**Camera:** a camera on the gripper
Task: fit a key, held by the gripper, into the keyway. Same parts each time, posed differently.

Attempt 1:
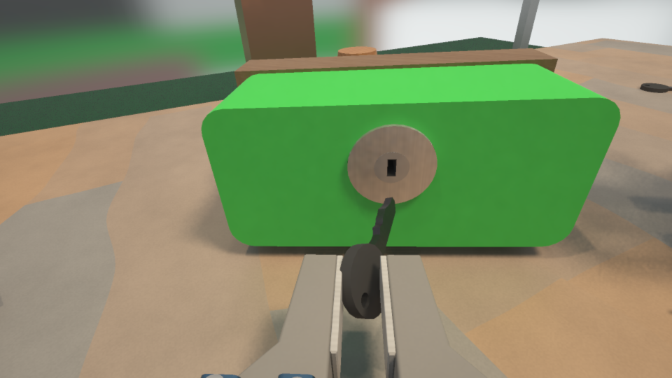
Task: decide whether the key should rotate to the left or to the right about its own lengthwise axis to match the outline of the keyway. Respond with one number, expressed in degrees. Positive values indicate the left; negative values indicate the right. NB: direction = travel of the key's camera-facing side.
-27
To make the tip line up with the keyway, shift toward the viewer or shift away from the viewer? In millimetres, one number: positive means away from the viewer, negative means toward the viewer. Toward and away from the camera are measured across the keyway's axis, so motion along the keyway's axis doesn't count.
-6.4
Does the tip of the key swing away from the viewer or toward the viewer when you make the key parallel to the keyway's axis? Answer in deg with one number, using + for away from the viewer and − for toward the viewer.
11
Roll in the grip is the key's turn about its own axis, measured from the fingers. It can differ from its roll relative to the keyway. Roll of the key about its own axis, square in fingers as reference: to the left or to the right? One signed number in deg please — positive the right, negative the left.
-29
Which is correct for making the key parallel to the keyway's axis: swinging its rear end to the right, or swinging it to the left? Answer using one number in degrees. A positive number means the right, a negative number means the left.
19

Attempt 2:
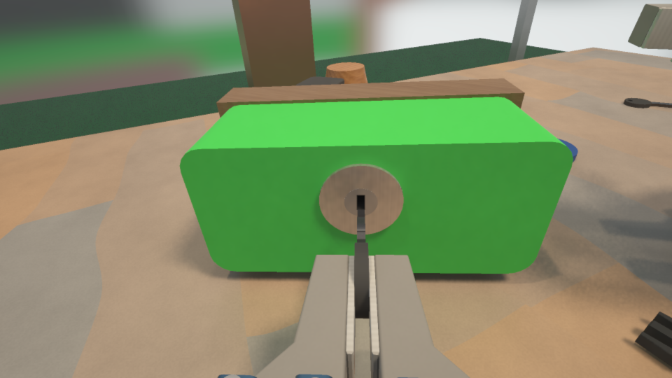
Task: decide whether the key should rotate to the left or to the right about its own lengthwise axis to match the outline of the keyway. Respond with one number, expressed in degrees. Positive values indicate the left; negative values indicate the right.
0
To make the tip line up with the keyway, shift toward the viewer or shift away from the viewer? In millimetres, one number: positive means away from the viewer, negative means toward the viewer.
0.0
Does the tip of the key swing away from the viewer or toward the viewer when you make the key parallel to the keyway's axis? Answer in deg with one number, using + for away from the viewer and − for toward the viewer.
0
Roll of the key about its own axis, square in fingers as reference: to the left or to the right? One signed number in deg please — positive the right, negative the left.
0
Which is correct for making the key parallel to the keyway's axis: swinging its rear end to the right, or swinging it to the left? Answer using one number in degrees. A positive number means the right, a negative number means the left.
0

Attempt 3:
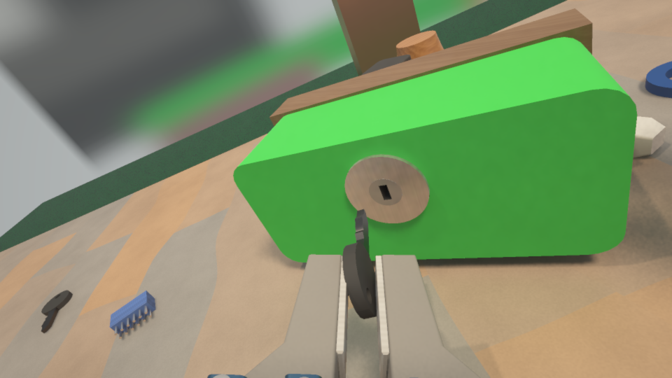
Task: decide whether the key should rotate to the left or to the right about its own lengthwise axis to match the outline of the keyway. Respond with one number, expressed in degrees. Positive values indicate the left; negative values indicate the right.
-1
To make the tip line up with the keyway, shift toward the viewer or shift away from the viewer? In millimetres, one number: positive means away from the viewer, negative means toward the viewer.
-3.4
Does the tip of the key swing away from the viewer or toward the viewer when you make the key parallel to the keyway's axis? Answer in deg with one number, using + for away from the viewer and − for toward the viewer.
-9
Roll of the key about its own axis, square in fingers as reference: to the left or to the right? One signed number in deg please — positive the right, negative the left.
-20
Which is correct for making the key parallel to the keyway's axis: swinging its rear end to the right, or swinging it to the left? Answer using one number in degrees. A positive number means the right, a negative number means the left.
-12

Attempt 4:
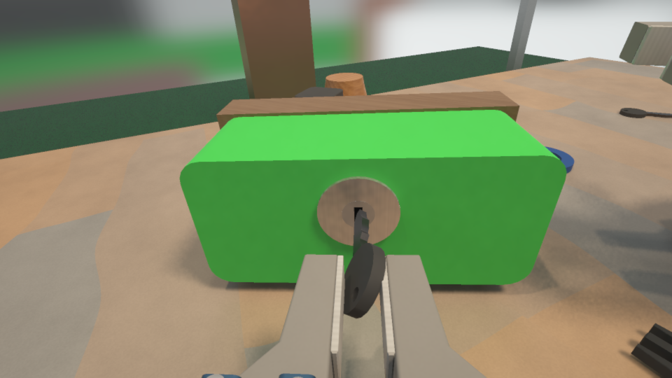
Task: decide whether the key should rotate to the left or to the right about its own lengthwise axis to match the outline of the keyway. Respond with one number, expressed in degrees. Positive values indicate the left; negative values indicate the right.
29
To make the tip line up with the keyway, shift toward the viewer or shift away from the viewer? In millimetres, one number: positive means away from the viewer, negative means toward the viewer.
4.1
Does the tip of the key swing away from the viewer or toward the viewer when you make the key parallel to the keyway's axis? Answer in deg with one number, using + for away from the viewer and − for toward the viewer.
0
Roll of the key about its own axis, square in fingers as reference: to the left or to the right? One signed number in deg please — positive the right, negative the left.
29
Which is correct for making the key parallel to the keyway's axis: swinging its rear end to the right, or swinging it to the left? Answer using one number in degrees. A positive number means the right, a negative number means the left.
1

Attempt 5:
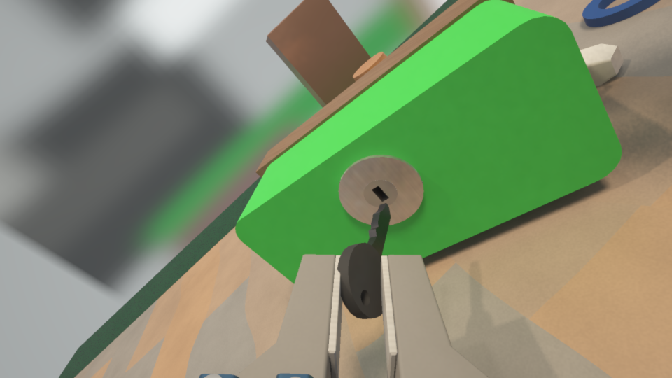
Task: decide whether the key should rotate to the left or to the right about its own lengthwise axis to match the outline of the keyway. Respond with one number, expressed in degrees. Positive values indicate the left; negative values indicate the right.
6
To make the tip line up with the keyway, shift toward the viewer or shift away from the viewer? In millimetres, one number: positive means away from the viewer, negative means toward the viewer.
1.1
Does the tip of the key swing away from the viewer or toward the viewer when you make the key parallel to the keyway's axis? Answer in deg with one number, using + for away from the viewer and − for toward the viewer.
5
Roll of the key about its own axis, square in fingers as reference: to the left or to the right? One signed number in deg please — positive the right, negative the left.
-32
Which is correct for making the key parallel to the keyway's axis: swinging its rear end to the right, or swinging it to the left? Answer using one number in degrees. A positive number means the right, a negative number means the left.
11

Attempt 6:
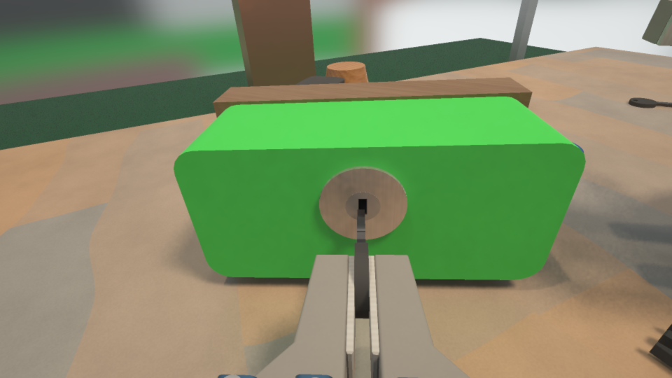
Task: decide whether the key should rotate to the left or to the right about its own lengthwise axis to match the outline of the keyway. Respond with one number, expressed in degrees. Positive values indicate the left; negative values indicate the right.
0
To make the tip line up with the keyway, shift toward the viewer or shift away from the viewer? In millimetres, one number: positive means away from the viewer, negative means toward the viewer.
-1.7
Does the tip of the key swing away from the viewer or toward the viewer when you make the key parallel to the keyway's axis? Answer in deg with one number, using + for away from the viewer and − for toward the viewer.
0
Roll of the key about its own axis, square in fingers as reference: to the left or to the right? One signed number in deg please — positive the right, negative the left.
0
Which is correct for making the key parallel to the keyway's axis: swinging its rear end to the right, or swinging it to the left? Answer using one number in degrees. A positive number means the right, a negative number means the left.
0

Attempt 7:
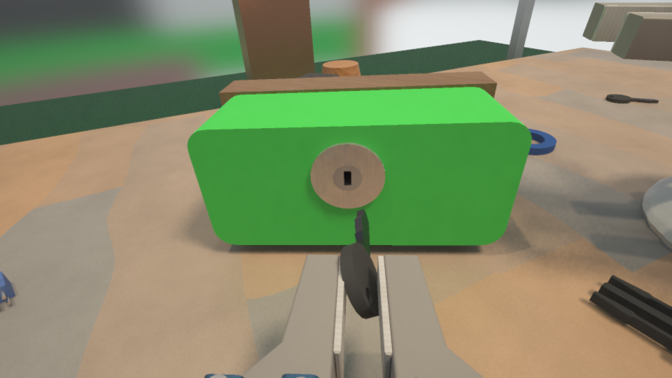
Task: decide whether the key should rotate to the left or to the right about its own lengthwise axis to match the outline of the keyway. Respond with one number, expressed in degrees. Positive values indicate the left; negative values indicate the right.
-25
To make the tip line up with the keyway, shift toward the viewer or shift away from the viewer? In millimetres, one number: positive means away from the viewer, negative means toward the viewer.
0.2
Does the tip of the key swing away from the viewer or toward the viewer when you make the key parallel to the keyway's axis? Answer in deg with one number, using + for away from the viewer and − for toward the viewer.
0
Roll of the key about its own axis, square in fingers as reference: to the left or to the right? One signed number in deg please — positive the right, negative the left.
-25
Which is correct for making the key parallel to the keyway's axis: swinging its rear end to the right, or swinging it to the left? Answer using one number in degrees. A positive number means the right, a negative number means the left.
0

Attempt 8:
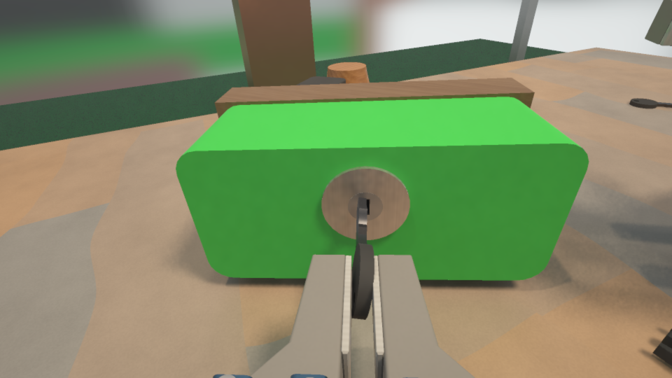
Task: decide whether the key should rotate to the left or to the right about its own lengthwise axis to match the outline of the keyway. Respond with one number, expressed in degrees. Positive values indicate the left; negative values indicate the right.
10
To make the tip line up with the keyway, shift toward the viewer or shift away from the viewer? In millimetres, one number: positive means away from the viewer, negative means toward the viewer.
4.0
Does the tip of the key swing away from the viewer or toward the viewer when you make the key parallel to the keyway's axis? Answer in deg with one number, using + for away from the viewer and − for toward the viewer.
12
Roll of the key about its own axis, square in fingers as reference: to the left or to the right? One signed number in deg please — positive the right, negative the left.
10
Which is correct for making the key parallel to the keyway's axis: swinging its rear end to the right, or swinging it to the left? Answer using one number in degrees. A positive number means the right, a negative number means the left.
1
